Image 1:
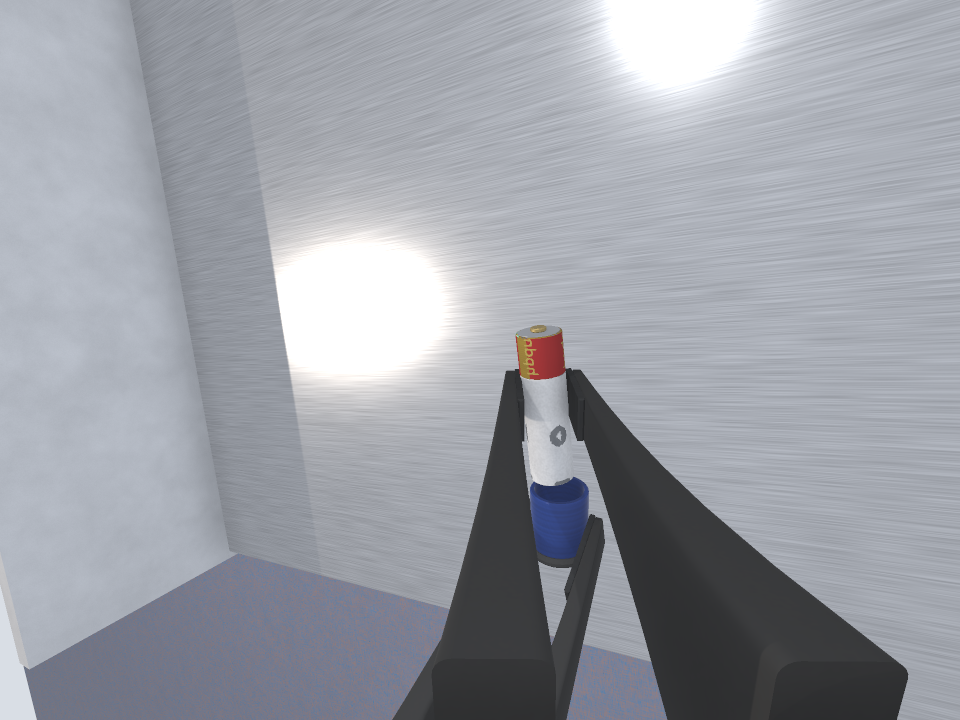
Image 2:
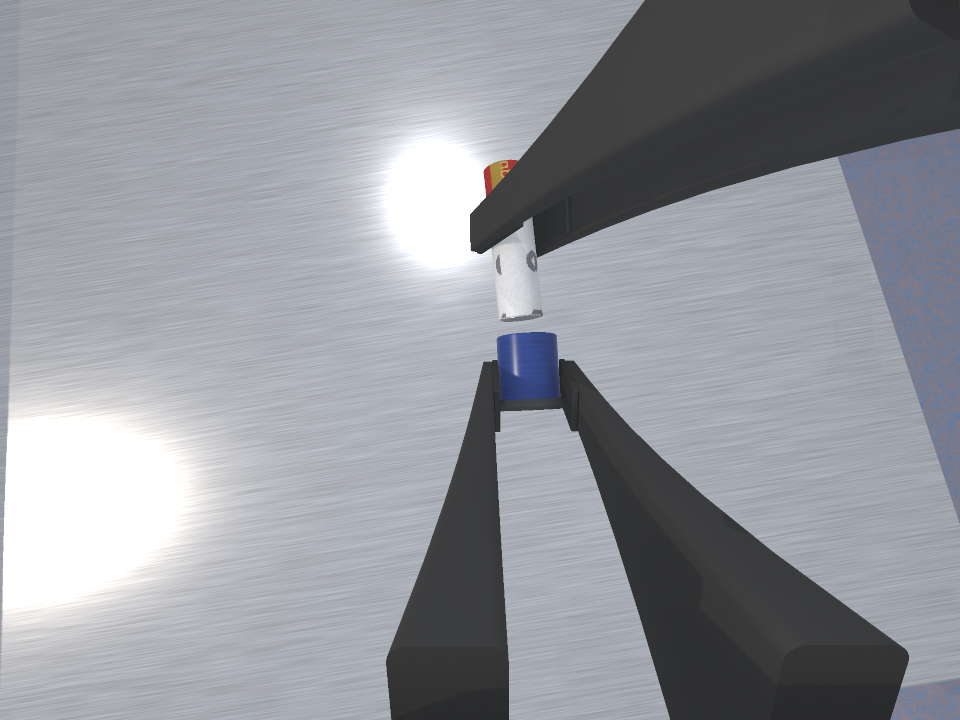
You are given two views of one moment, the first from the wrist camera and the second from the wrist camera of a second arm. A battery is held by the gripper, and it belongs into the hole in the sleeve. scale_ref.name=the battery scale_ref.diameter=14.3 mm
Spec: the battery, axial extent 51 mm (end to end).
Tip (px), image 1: (552, 475)
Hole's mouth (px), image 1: (559, 488)
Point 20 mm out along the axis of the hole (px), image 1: (558, 434)
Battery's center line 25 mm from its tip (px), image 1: (545, 406)
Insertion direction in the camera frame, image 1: [0.06, 0.96, 0.29]
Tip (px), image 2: (521, 318)
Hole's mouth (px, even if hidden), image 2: (526, 336)
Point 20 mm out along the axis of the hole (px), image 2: (523, 276)
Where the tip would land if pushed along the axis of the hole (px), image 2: (522, 335)
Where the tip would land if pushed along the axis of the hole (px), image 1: (552, 489)
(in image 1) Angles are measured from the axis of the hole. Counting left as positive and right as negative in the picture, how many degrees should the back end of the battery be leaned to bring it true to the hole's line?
-4°
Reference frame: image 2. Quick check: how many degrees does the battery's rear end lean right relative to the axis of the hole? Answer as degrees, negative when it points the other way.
-3
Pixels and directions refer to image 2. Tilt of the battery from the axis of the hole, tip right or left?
Right
